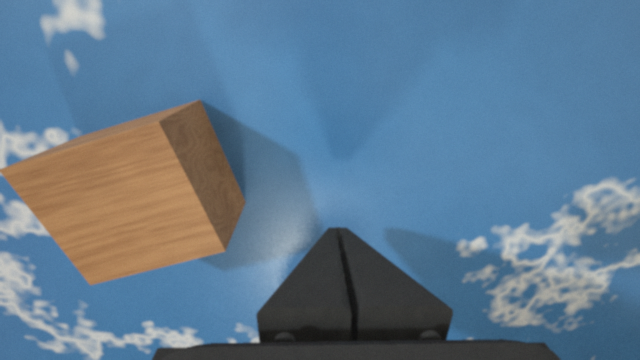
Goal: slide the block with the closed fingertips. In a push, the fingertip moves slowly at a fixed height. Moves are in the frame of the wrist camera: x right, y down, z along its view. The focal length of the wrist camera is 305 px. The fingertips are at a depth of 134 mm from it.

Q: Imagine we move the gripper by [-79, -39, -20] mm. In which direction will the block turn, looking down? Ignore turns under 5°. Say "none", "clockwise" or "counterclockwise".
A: counterclockwise

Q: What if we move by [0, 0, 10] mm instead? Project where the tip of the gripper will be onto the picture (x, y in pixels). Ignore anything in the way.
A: [336, 229]

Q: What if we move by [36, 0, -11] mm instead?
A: [428, 238]
